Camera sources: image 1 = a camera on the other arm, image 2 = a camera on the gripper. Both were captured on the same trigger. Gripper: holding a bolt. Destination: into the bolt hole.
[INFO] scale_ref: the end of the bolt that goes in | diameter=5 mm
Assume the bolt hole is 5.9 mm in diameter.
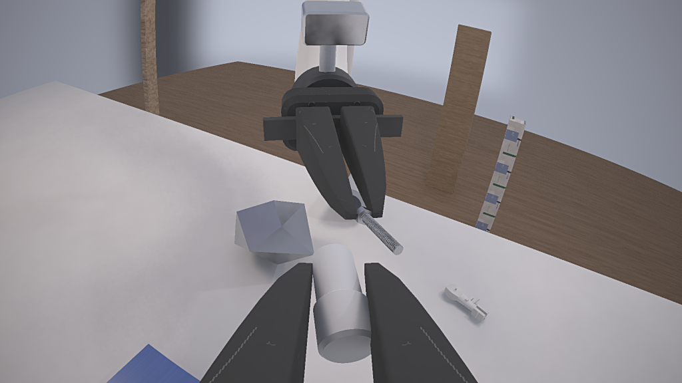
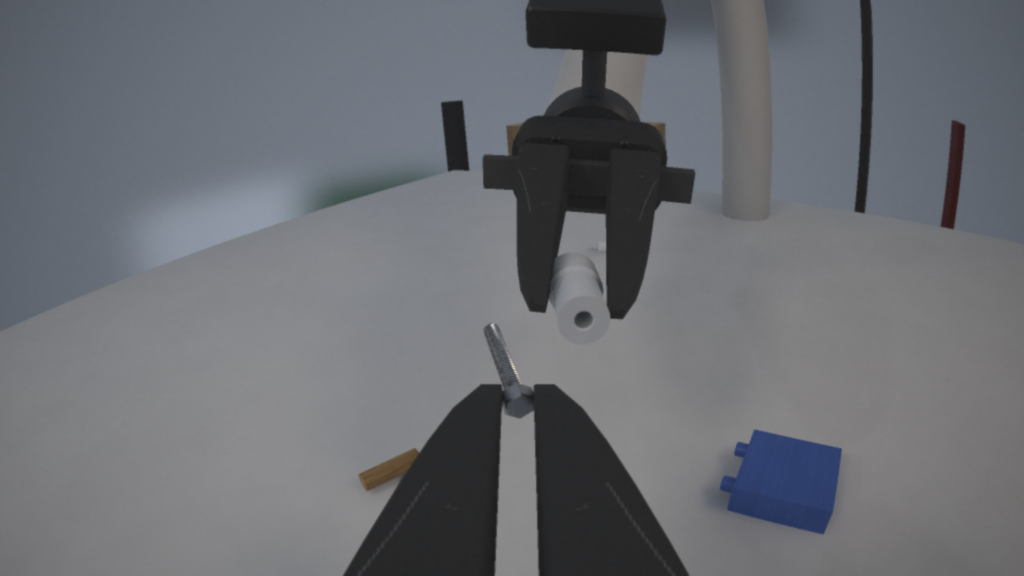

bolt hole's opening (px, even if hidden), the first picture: [332, 259]
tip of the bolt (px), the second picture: [491, 329]
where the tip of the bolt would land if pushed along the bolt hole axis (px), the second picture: [491, 324]
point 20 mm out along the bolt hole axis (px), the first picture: [326, 228]
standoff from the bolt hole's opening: 3.5 mm
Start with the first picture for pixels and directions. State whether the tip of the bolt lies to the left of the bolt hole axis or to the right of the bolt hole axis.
right
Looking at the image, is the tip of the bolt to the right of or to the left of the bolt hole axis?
right
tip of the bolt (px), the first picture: [398, 250]
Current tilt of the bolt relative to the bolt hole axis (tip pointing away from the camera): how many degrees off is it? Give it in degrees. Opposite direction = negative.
-4
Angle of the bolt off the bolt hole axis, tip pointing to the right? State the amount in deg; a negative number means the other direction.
16
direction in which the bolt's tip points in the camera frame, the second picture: [-0.23, -0.47, 0.85]
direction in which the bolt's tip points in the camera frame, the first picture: [0.38, 0.38, -0.84]
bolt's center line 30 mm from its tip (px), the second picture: [514, 391]
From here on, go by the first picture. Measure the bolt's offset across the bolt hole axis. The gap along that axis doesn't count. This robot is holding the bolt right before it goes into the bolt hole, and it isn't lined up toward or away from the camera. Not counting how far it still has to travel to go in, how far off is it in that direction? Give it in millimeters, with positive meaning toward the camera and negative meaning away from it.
-9.5 mm
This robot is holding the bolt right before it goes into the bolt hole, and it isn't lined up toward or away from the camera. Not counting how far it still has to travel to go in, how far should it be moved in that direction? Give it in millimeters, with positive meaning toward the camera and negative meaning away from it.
+9.5 mm
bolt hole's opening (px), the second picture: [583, 320]
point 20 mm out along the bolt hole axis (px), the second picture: [591, 350]
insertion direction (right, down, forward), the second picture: [0.02, -0.35, 0.94]
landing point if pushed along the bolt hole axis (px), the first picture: [400, 256]
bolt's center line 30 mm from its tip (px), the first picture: [366, 219]
